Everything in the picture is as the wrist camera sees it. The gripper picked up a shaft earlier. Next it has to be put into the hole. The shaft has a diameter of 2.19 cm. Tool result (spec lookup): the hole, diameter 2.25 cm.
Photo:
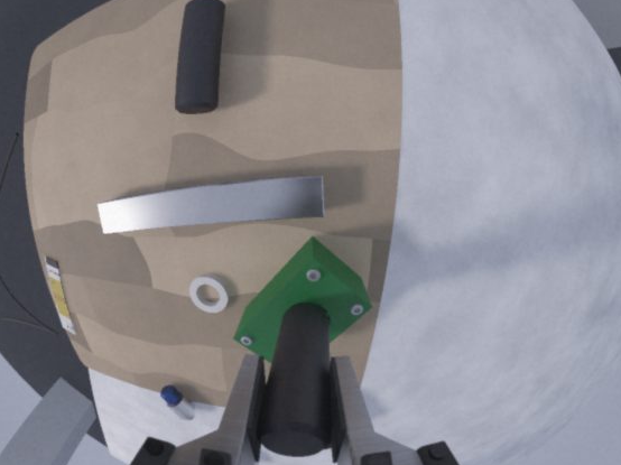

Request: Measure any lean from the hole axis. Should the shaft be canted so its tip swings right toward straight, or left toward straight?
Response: Left
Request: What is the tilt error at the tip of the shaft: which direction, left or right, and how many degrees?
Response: Right, 2°
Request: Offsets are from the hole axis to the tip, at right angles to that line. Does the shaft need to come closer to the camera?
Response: No.
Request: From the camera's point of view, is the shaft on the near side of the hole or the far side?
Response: The near side.
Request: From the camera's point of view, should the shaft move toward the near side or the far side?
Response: Toward the far side.
